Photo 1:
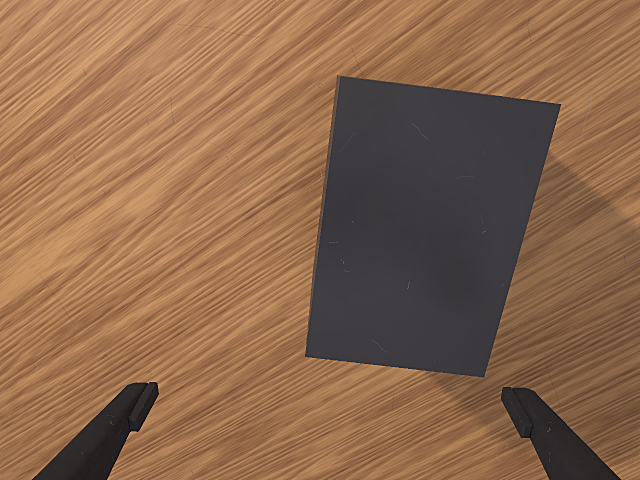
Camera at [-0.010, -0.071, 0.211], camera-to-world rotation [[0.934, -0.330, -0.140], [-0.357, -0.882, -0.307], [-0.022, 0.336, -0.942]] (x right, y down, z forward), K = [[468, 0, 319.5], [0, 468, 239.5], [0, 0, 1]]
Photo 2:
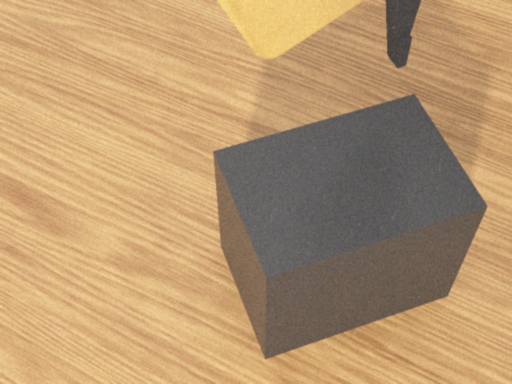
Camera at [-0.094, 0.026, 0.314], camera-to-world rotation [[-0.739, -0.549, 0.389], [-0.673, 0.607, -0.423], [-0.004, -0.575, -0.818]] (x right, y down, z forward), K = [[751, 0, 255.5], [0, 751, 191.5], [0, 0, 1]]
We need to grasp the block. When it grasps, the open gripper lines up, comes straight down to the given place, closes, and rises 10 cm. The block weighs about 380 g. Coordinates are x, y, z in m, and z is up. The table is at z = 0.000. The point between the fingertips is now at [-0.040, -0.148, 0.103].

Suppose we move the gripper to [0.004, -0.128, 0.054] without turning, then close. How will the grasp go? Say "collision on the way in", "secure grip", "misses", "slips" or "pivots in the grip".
secure grip

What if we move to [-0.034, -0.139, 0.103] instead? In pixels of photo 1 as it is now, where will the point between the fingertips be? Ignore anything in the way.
[336, 358]

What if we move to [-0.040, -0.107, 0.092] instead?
[276, 248]

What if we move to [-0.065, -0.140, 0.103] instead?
[235, 393]

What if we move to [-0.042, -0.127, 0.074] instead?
[301, 283]
